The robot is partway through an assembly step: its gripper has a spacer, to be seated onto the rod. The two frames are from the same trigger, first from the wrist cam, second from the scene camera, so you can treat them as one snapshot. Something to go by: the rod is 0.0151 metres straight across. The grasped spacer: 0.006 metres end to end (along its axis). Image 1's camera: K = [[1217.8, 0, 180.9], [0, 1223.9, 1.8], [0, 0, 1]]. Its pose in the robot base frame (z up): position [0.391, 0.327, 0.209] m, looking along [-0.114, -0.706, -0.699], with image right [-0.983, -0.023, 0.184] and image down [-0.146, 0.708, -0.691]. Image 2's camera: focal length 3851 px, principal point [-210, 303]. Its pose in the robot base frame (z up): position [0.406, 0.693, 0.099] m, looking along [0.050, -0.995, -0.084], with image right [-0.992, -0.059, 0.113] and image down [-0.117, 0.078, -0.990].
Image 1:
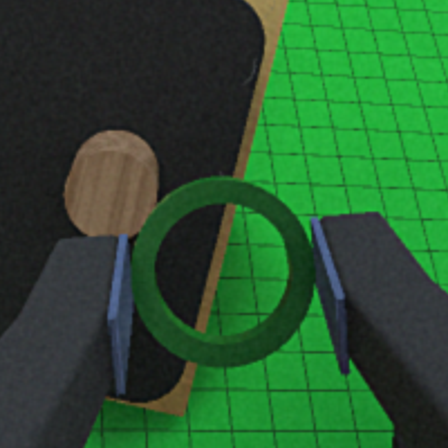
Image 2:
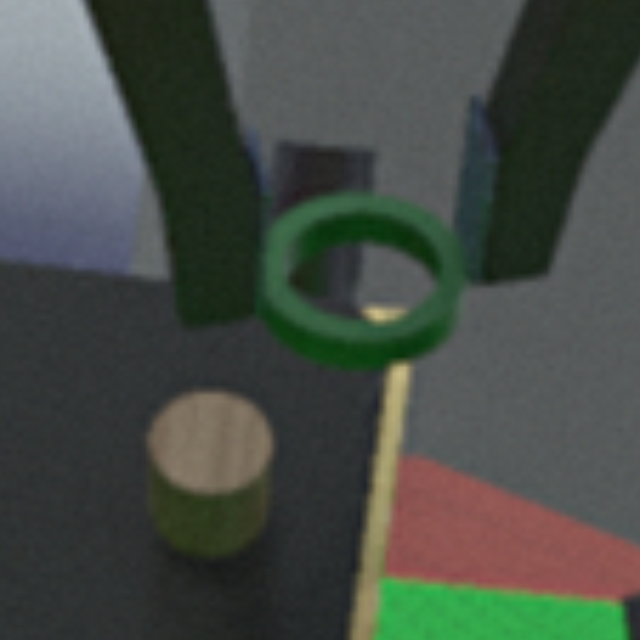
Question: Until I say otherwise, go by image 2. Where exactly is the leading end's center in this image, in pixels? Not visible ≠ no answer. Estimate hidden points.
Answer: [360, 298]

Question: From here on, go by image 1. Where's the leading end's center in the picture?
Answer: [221, 267]

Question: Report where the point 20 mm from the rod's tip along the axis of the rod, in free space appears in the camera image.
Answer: [102, 232]

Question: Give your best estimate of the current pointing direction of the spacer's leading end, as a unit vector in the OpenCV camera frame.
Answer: [0.00, 0.07, 1.00]

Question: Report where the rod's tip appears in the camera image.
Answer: [110, 196]

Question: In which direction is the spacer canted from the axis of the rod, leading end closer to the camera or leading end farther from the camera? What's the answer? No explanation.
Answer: Farther

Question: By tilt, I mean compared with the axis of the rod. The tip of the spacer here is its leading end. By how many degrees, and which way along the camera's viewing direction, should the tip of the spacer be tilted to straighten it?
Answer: 10° toward the camera

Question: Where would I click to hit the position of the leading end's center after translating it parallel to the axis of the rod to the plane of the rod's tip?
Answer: [215, 203]

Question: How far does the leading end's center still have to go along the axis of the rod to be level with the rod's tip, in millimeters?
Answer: 32.0 mm

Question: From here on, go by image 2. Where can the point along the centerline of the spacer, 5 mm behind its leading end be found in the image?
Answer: [361, 268]

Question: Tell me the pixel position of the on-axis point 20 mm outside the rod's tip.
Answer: [213, 354]

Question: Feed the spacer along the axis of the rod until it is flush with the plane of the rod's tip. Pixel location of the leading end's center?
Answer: [348, 441]

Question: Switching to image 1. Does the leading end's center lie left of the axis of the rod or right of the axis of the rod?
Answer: Right

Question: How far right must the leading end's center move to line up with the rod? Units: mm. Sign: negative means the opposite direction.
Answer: -17.2

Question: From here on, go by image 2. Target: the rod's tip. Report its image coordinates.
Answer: [210, 442]

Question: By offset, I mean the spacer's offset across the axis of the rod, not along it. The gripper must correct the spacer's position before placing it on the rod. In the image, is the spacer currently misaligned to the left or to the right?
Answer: To the right

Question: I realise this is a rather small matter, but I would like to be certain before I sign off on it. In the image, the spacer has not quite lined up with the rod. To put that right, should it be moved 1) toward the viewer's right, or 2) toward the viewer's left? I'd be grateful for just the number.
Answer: 2
